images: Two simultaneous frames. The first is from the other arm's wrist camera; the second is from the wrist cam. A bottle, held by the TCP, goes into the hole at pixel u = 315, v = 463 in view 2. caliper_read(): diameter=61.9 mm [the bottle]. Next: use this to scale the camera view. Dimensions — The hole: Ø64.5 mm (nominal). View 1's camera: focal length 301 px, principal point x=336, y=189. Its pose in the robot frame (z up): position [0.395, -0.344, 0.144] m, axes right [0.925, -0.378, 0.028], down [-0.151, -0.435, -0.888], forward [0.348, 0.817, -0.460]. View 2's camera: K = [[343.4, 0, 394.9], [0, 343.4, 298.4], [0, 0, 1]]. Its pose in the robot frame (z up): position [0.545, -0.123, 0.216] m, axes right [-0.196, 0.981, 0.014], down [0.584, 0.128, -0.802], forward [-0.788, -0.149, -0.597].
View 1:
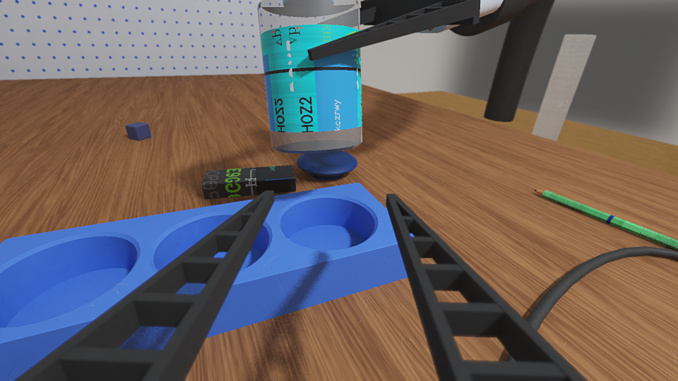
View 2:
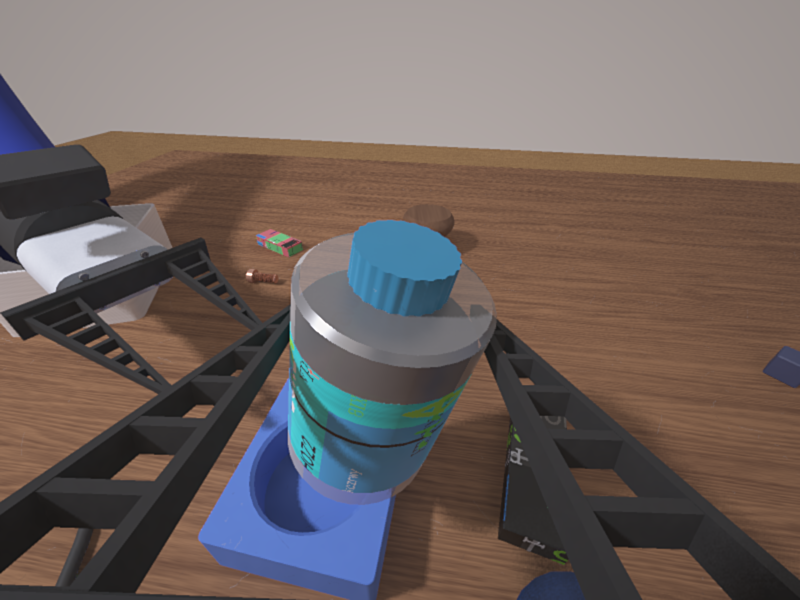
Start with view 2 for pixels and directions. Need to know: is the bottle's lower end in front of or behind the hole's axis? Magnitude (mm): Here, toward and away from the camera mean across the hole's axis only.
in front, 14.6 mm
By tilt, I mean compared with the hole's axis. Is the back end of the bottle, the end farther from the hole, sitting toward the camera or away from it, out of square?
Toward the camera
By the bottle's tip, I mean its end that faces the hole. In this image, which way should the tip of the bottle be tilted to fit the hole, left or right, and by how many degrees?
Right, 10 degrees
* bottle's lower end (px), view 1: x=317, y=145
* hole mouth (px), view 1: x=327, y=218
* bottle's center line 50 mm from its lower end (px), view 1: x=312, y=68
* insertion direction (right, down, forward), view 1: [-0.03, 0.89, 0.46]
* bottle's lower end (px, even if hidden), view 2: x=359, y=431
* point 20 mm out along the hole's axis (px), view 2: x=310, y=443
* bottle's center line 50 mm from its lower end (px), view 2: x=378, y=360
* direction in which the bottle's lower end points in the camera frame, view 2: [-0.20, 0.76, 0.62]
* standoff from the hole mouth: 42.4 mm
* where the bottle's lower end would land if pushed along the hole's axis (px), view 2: x=363, y=477
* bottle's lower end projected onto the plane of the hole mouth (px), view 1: x=317, y=199
